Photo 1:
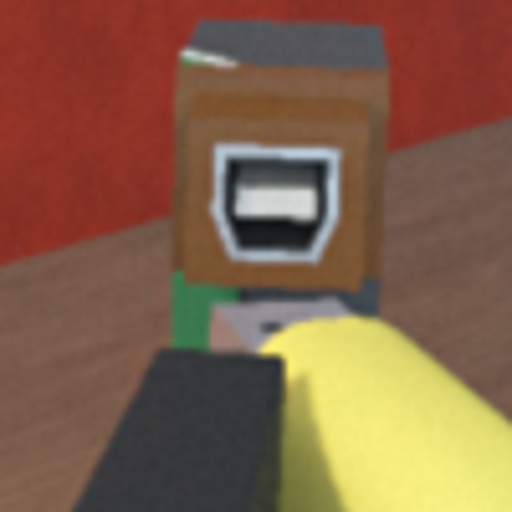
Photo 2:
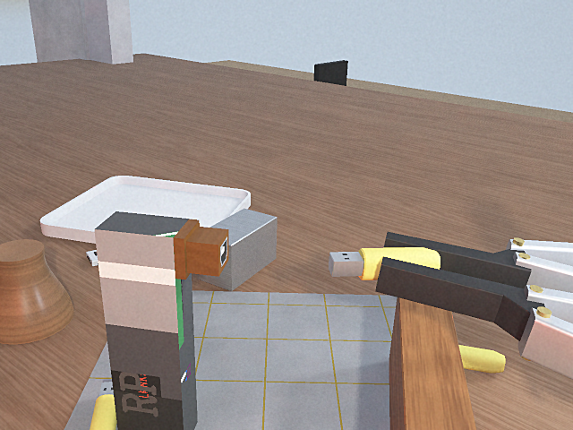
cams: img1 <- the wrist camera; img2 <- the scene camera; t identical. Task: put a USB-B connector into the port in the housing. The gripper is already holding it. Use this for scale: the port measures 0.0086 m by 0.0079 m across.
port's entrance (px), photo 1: (275, 204)
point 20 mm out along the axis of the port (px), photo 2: (272, 257)
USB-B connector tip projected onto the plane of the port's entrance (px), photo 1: (285, 214)
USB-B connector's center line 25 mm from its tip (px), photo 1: (406, 499)
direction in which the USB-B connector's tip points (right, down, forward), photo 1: [-0.27, -0.15, 0.95]
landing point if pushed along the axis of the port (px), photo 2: (224, 253)
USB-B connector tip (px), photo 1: (271, 358)
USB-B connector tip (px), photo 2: (330, 265)
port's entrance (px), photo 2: (223, 252)
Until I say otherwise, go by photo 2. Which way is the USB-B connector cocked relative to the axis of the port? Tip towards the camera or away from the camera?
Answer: towards
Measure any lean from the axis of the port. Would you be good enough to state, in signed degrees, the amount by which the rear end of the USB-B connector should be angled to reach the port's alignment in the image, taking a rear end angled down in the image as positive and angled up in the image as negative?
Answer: +7°
